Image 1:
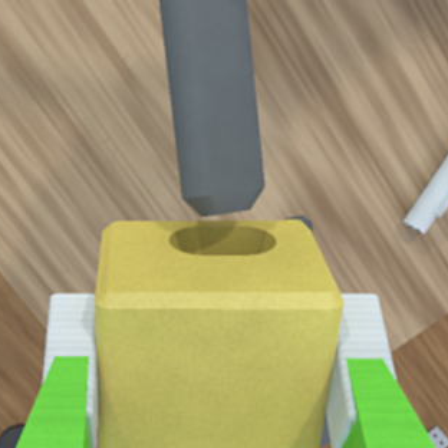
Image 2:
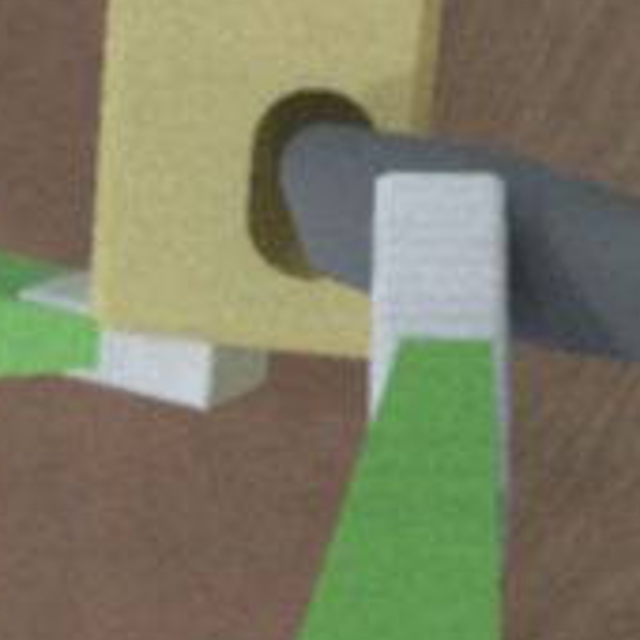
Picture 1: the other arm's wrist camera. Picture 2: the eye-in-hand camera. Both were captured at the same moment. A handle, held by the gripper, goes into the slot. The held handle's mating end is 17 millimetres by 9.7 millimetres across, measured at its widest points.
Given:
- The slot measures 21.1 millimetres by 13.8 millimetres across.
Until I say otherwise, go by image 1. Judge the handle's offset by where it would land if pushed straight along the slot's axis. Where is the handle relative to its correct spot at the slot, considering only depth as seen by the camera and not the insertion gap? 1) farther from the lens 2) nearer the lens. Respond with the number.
1
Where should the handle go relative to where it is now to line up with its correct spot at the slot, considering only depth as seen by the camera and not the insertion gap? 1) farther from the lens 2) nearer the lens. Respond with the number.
2
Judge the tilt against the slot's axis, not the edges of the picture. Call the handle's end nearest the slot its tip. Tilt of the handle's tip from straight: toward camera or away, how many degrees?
Toward, 21°
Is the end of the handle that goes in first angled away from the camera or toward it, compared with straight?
toward
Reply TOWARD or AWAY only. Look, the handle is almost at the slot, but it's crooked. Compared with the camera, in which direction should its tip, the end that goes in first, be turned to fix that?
AWAY
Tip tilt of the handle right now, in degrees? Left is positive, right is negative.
-10°
